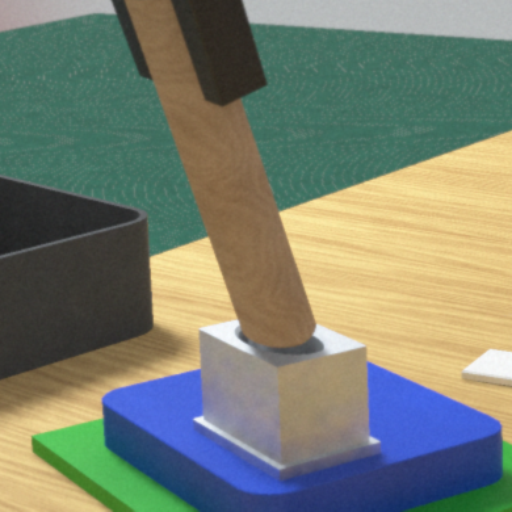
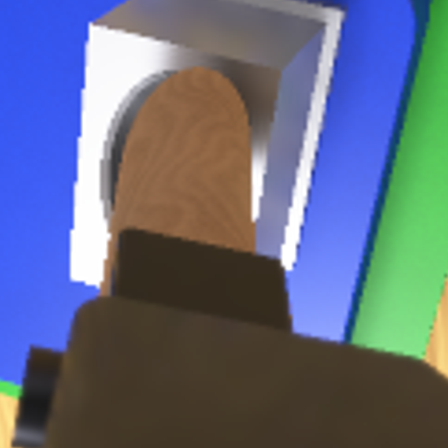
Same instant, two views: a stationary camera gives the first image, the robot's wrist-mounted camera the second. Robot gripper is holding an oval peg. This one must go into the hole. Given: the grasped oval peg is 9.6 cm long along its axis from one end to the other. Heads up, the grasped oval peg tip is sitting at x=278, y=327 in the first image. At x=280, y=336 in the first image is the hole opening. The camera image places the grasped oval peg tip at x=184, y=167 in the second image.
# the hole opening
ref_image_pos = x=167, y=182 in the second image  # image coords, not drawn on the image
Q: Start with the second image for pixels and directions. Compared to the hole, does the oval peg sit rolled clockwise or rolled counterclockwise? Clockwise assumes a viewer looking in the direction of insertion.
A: Clockwise
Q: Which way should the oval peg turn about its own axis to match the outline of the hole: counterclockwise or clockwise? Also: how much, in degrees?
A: 5° counterclockwise
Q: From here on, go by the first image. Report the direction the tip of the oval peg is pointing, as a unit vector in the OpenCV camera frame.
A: [0.33, 0.89, 0.31]
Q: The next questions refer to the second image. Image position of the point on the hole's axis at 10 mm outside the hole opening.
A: x=141, y=209
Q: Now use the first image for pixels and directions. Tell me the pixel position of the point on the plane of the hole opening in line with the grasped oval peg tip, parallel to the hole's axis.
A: x=279, y=344
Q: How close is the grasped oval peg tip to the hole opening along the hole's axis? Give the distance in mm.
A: 4.6 mm
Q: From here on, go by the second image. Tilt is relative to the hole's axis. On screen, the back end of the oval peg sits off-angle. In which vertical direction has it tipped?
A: Down
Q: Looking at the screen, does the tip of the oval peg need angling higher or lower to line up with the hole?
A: Lower
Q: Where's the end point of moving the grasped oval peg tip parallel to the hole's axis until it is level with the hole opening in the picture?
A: x=195, y=156
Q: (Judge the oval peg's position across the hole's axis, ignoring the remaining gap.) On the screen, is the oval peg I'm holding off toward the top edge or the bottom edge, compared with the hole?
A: top
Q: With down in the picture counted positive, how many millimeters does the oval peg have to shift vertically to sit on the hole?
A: 4.3 mm
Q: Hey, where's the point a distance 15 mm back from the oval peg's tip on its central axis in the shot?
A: x=181, y=216
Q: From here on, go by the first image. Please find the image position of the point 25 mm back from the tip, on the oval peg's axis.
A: x=249, y=241
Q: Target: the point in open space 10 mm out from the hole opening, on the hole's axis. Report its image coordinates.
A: x=278, y=299
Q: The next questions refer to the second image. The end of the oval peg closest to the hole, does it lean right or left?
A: It leans left.
